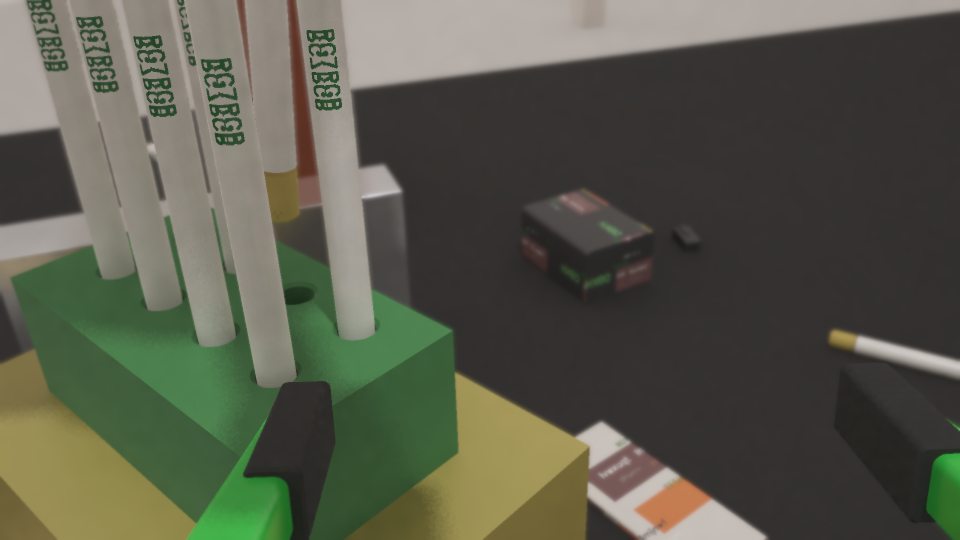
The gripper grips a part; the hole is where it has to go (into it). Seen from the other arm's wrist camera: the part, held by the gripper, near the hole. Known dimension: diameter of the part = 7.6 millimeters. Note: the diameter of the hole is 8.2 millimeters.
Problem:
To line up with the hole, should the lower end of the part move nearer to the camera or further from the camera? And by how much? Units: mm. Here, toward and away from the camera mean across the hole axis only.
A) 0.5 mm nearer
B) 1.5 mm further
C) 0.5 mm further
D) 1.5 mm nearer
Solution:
B

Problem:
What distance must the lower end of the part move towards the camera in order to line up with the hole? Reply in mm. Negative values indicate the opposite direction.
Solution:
-1.5

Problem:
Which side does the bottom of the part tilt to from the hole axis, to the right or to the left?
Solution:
left

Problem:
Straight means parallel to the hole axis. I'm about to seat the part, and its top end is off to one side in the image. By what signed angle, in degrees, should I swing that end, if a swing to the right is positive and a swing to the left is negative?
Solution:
-4°

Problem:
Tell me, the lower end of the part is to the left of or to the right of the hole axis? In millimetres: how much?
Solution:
left, 0.5 mm

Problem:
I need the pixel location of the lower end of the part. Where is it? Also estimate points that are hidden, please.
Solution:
(281, 217)

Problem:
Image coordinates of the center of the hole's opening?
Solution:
(295, 292)

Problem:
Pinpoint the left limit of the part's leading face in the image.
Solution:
(267, 218)

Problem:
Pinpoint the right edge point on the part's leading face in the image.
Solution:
(295, 216)

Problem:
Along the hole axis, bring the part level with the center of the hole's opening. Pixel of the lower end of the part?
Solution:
(293, 296)

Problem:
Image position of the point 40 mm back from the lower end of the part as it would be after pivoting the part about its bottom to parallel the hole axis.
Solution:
(251, 25)

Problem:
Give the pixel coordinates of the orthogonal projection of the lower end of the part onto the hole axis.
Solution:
(283, 213)
